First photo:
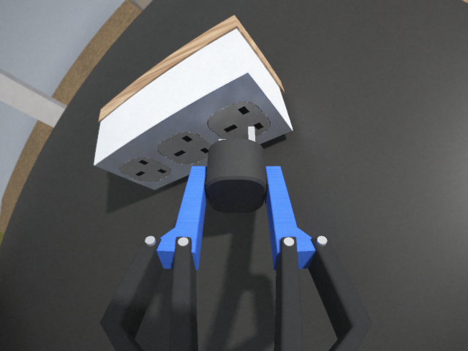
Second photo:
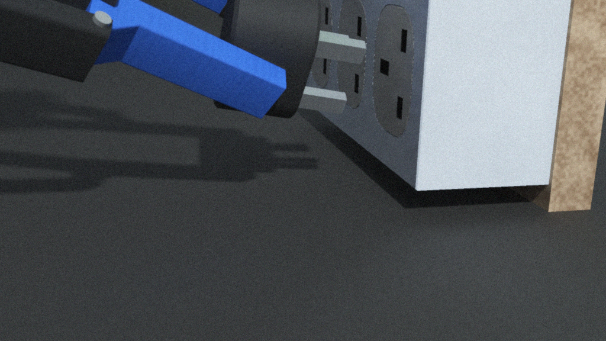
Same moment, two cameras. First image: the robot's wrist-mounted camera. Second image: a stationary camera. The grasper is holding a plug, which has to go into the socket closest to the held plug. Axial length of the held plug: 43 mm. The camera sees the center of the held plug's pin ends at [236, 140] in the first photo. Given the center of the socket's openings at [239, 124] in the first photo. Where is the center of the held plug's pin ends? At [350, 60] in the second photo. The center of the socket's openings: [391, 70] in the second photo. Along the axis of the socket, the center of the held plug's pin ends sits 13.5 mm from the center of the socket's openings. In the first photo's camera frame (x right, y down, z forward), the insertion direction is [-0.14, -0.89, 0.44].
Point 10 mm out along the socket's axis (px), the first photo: [241, 135]
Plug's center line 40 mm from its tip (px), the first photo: [236, 193]
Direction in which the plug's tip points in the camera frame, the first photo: [0.00, -0.85, 0.53]
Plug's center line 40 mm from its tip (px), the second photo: [234, 41]
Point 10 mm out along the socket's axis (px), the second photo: [363, 70]
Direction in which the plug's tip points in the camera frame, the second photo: [0.97, 0.13, 0.21]
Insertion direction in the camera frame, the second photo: [0.97, -0.04, 0.23]
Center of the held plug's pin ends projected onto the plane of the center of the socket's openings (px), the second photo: [388, 60]
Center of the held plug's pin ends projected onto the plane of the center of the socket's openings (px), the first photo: [233, 124]

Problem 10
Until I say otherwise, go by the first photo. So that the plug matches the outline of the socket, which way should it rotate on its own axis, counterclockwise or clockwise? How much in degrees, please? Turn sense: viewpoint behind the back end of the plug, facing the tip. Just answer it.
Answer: Counterclockwise, 31°

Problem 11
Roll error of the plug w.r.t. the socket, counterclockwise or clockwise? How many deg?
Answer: Clockwise, 31°

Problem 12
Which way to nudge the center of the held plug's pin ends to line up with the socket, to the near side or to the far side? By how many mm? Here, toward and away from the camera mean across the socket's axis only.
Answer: Far side, 1.1 mm

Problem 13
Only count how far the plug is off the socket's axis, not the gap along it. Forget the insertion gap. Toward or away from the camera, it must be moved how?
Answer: Away from the camera

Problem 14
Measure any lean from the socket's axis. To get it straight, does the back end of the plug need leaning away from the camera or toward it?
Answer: Away from the camera

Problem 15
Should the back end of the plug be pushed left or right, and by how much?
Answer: Right, 7°

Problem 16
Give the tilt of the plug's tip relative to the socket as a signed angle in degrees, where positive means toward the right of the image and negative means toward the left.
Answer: +7°
